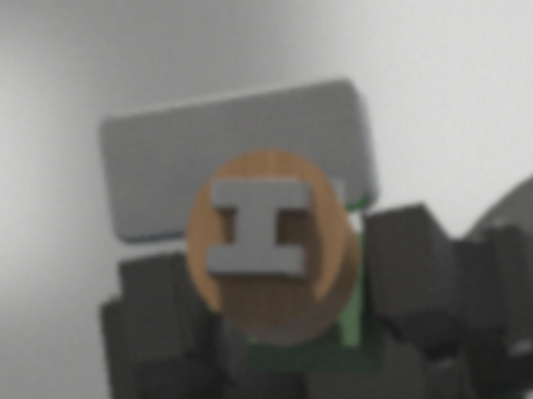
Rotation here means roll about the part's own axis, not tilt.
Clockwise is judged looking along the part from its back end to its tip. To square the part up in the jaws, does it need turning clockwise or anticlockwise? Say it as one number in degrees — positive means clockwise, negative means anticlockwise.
12

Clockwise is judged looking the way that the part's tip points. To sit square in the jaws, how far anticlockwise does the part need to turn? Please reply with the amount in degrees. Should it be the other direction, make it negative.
-12
